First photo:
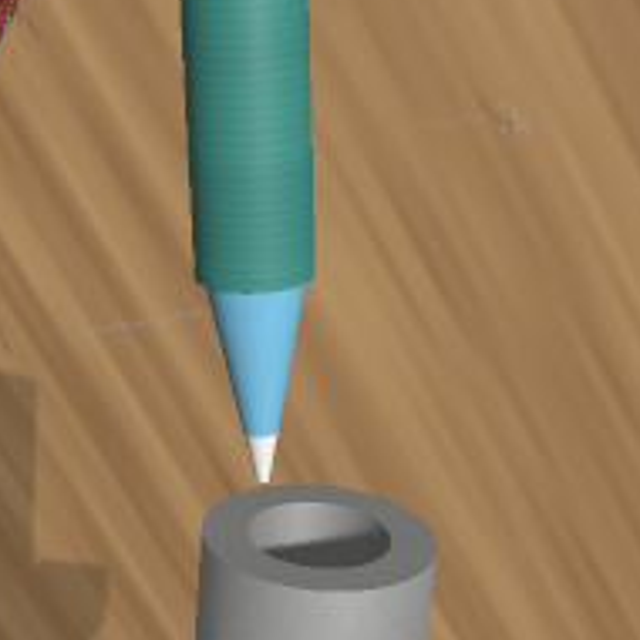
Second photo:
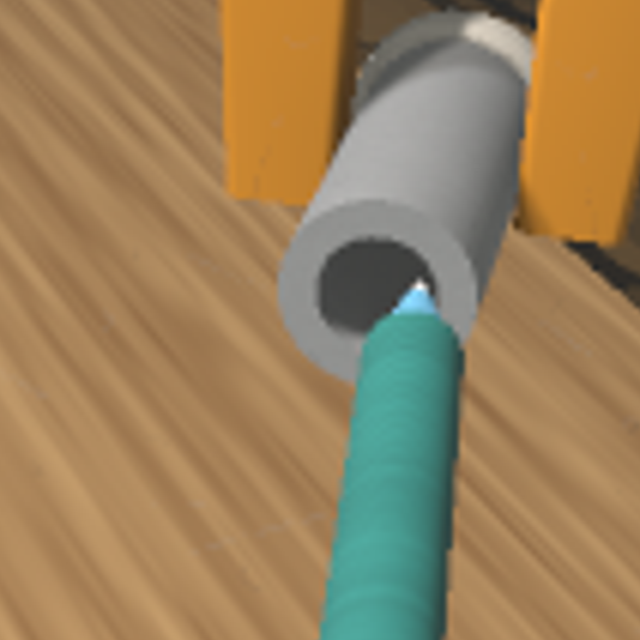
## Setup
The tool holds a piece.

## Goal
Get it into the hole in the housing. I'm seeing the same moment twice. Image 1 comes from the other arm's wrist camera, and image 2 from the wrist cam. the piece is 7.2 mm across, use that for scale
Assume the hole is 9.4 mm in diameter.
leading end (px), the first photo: (262, 480)
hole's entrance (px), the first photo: (319, 534)
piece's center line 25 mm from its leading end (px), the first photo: (247, 81)
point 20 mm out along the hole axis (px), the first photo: (346, 240)
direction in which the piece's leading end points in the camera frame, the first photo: [0.06, 0.93, 0.38]
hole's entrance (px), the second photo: (376, 295)
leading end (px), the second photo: (420, 286)
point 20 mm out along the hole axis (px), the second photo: (331, 399)
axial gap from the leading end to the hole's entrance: 5 mm
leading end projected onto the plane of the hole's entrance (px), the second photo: (430, 262)
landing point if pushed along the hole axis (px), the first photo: (257, 551)
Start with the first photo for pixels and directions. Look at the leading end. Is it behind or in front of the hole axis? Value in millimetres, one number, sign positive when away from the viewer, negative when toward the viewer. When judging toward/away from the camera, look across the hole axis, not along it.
-3
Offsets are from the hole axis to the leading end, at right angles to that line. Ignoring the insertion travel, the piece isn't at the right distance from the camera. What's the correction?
Move it farther from the camera.
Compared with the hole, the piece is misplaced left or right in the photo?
Left
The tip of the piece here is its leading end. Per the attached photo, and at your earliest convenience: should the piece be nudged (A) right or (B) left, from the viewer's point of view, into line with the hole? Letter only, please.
A
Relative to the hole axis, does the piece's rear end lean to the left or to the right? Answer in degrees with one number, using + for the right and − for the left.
-6.0
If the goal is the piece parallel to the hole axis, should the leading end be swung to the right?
no
